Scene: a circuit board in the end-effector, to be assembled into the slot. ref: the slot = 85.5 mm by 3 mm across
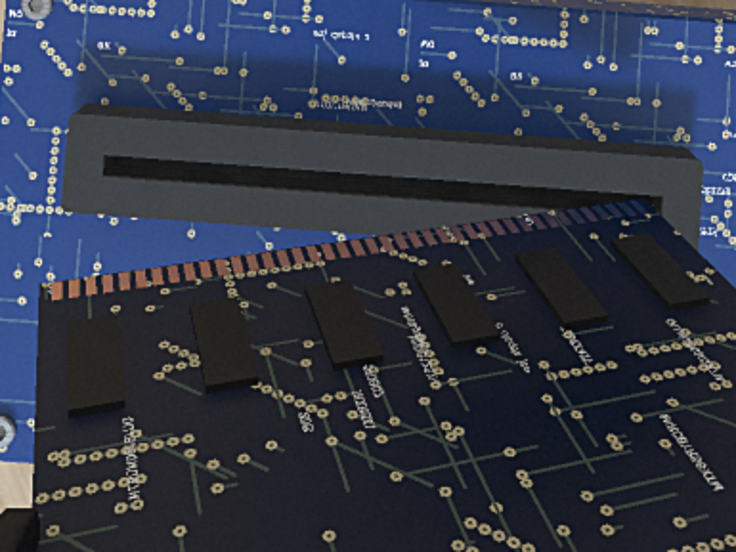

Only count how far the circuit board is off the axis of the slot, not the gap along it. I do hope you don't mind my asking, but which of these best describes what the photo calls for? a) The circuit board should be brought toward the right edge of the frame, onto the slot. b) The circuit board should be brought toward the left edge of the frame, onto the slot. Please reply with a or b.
a
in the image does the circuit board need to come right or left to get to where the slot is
right
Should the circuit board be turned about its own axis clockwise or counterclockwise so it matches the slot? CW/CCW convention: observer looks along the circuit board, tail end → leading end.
Clockwise
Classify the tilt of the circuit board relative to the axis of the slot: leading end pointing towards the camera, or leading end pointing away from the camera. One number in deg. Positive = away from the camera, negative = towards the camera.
-12
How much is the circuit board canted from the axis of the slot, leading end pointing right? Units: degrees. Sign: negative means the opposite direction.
-17
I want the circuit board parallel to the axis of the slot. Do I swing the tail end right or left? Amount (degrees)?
17° left
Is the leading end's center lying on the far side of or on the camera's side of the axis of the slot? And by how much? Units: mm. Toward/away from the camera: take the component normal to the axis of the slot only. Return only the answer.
2 mm to the far side
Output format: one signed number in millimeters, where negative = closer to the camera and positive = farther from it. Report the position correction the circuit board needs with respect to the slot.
-2
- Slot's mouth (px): (382, 186)
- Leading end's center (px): (367, 242)
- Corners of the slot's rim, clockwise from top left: (108, 155), (658, 196), (657, 216), (106, 175)
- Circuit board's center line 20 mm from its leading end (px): (414, 336)
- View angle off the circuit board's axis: 36°
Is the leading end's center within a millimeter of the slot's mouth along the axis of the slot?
No
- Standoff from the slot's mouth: 19 mm
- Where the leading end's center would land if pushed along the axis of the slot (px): (368, 197)
